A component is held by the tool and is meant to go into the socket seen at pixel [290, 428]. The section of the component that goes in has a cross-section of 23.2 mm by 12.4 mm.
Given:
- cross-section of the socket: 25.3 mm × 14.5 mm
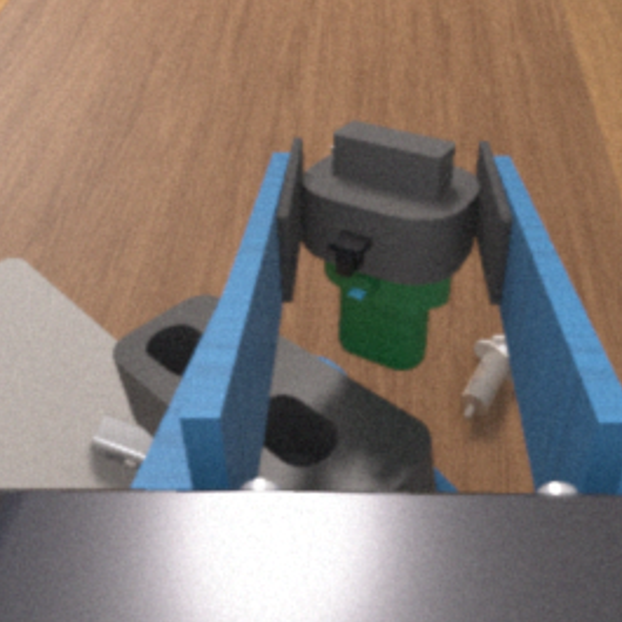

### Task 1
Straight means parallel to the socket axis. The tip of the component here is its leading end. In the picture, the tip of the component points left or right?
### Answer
left
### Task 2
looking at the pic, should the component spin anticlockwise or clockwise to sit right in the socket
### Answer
clockwise
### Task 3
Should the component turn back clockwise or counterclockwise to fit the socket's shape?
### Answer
clockwise
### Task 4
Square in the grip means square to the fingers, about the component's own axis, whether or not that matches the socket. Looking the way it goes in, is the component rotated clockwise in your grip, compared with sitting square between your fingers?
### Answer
Yes
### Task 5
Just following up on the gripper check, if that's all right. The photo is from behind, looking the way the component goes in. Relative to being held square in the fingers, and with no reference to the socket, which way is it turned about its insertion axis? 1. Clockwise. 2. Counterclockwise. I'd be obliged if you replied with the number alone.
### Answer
1
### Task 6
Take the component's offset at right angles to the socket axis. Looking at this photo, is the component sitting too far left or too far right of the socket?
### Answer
It's sitting too far right.
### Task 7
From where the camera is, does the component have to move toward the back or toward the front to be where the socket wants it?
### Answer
front
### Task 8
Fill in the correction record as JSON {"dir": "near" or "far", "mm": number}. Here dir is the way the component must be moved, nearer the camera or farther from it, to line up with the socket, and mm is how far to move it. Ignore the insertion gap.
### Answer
{"dir": "near", "mm": 16.6}
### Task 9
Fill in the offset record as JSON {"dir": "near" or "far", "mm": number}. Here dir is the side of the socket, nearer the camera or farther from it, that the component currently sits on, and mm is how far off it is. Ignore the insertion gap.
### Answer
{"dir": "far", "mm": 16.6}
